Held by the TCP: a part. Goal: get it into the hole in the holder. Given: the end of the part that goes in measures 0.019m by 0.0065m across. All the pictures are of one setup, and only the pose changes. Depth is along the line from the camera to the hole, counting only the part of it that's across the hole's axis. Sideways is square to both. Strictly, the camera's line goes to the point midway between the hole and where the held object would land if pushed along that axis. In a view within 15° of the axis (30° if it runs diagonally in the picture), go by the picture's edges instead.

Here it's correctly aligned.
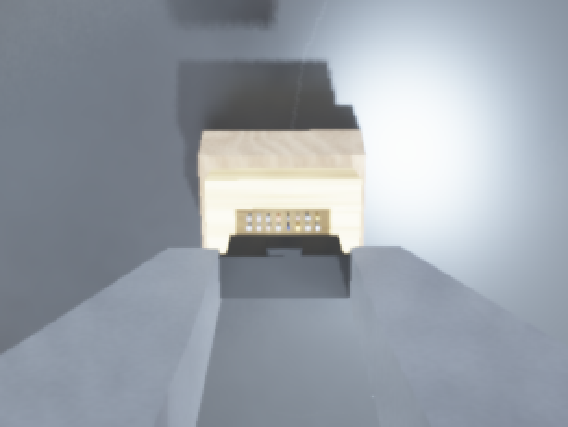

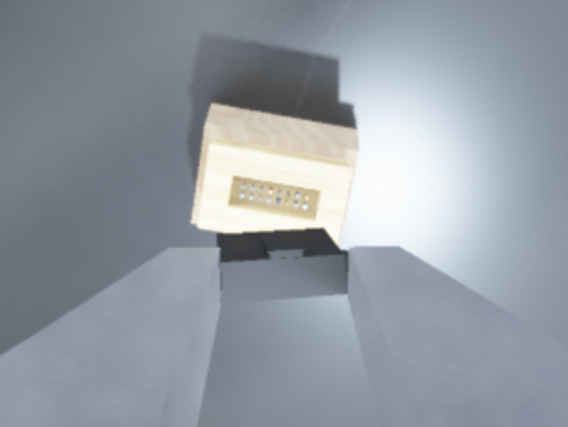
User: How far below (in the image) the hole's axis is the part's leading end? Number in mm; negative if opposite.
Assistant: 3.0
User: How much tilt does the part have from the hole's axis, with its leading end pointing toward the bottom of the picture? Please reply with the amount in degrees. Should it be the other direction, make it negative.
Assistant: -6.3
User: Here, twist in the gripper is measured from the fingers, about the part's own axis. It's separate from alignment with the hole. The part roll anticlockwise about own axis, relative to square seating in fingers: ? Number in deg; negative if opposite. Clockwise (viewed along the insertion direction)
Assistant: -0.6
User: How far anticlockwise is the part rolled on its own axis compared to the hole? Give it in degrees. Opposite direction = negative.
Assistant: 10.3
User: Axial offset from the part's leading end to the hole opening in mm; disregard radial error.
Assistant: Unclear when looking along the axis: roughly 25 to 41 mm. A side view would settle it.

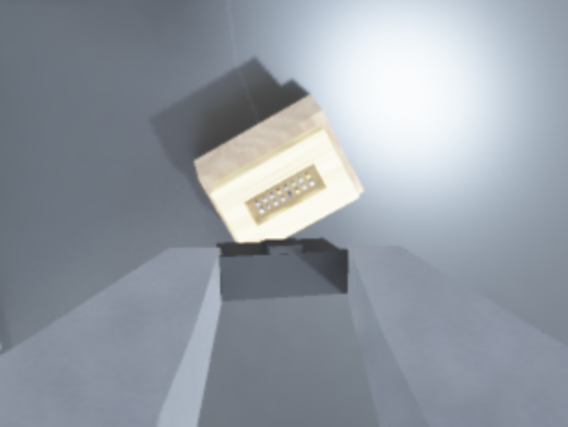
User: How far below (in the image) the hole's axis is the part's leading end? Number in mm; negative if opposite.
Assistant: 2.4
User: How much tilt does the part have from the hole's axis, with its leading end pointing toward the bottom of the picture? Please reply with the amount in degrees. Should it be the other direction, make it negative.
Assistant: 4.7
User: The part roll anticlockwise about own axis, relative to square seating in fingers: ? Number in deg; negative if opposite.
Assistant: 0.6
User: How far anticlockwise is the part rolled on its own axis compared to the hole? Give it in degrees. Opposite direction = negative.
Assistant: -28.5
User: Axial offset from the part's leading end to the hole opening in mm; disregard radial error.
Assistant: Unclear when looking along the axis: roughly 42 to 59 mm. A side view would settle it.

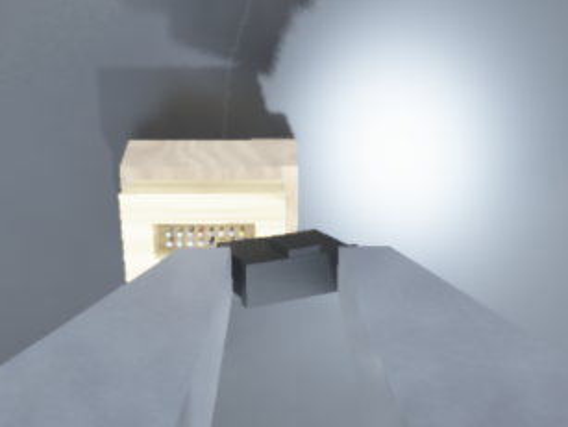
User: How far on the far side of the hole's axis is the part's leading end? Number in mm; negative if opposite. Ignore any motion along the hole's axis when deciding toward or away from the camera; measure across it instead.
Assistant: -3.6
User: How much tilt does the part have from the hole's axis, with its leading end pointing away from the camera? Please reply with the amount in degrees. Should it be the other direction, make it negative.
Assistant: 6.4
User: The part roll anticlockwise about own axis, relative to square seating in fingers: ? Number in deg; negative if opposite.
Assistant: 0.0
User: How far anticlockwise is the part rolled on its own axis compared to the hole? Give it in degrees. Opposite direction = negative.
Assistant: 0.0
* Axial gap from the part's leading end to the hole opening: 10.6 mm

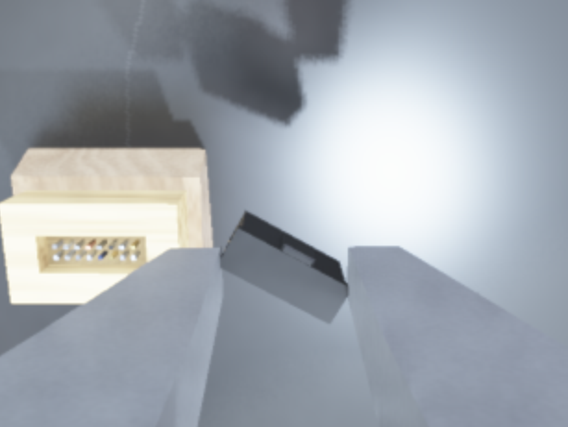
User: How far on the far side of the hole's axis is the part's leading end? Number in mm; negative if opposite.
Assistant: -16.6
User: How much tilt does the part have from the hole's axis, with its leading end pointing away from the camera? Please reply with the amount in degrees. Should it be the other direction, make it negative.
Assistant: -1.2
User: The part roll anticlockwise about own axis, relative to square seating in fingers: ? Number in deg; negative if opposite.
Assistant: -29.6
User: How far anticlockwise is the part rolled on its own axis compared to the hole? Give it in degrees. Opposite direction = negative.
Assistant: -29.0
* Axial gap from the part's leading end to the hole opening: 0.4 mm

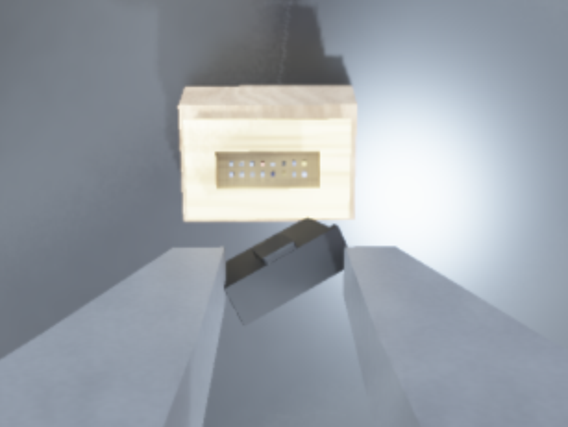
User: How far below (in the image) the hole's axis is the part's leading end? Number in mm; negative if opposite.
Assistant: 14.2
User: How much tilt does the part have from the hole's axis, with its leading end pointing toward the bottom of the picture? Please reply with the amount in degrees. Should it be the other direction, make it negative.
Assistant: 0.6
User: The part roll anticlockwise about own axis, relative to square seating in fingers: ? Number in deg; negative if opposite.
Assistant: 25.6
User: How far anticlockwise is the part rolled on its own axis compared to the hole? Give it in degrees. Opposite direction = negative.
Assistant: 25.5
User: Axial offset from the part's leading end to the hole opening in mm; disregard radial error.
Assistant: Unclear when looking along the axis: roughly 8 to 22 mm. A side view would settle it.

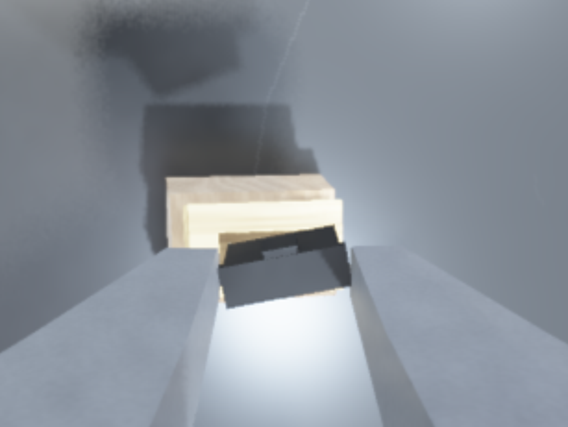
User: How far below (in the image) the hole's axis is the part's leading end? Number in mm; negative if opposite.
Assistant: -0.2
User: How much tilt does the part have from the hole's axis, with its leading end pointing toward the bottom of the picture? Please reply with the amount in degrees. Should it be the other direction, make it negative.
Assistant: -14.6
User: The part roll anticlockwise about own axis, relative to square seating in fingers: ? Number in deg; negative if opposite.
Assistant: 10.8
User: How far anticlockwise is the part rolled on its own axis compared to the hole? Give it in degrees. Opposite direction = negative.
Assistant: 10.8
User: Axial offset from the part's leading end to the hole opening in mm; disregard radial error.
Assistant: Unclear when looking along the axis: roughly 11 to 25 mm. A side view would settle it.

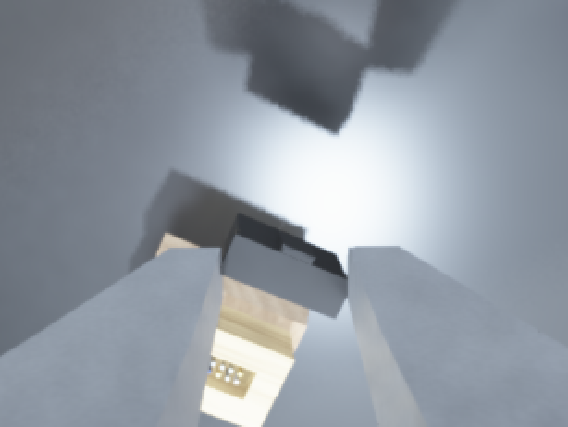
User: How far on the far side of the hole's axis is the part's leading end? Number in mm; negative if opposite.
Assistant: -29.2
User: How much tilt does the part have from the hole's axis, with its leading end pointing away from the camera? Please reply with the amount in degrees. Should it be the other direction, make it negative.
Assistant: -1.1
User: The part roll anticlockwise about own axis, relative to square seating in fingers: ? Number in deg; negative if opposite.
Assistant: -24.9
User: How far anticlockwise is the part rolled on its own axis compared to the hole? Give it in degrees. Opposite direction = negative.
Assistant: 0.1
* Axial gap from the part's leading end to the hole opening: 8.1 mm
